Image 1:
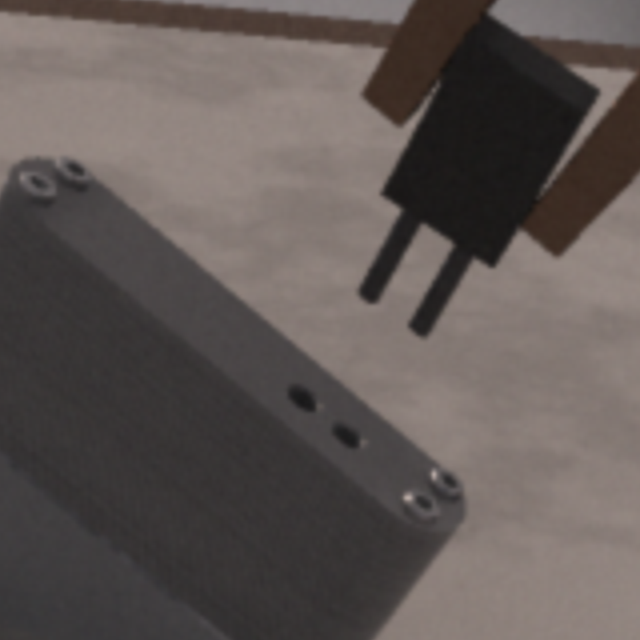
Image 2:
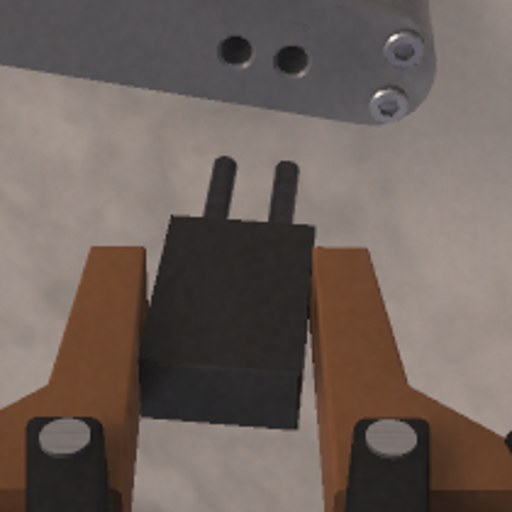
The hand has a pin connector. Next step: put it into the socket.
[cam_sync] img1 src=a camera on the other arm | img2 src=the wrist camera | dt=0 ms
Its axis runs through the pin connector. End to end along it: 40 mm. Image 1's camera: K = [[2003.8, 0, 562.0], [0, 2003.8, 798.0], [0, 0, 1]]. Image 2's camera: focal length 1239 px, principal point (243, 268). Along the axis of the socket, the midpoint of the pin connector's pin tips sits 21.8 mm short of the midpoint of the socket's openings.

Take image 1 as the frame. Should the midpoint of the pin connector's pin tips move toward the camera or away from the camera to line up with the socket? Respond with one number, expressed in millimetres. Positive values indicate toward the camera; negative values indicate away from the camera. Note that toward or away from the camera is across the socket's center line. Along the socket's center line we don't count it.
-4.0

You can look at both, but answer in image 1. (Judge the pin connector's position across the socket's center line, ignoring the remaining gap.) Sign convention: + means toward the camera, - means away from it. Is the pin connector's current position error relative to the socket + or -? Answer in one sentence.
The error is +.

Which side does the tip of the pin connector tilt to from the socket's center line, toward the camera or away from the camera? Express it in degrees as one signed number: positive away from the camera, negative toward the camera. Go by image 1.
3

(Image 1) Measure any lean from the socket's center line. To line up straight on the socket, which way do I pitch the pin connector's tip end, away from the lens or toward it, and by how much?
Toward the lens, 3°

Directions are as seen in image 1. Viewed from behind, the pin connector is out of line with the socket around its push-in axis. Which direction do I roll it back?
Clockwise

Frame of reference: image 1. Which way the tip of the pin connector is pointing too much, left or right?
It points too much to the right.
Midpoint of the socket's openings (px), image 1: (326, 417)
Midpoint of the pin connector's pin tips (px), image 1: (393, 312)
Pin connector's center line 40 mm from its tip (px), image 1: (535, 62)
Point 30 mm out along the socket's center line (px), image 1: (433, 256)
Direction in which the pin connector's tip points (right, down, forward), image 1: [-0.48, 0.60, 0.63]
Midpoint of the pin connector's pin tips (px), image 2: (256, 168)
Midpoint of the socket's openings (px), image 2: (264, 57)
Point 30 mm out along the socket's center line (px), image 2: (255, 179)
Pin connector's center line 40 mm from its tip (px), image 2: (218, 397)
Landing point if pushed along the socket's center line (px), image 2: (262, 81)
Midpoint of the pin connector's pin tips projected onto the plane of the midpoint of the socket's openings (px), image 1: (316, 428)

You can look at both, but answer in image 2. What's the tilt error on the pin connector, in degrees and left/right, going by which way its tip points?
3° right

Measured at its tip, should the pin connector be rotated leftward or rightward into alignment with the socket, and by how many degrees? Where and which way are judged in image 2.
Leftward, 3°
